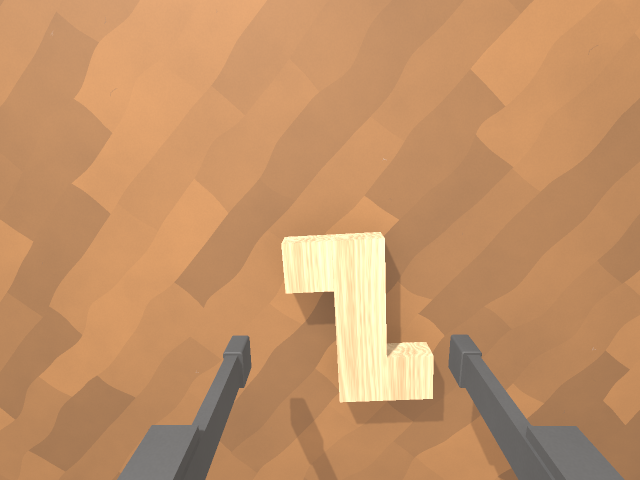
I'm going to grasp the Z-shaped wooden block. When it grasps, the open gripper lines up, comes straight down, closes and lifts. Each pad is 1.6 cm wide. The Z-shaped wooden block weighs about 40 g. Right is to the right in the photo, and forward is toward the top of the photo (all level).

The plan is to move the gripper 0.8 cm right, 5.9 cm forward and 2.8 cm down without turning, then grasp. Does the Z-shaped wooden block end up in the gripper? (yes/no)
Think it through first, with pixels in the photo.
Open fingertips: (271, 226) and (456, 224)
Their height above the table: 0.7 cm
Way in: clear.
The fingers overlap it by 0.9 cm from their tips.
They meet a corner or a slope.
That's too steep for friction to hold.
Answer: no

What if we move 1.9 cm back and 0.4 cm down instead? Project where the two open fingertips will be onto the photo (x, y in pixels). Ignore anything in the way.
(253, 379) and (443, 379)

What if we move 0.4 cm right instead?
(259, 352) and (458, 351)

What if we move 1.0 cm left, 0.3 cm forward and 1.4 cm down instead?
(237, 332) and (422, 331)

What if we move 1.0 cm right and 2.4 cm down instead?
(275, 329) and (452, 328)

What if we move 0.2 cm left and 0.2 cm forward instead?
(246, 349) and (445, 348)

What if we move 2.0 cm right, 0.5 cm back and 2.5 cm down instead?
(295, 336) and (470, 335)
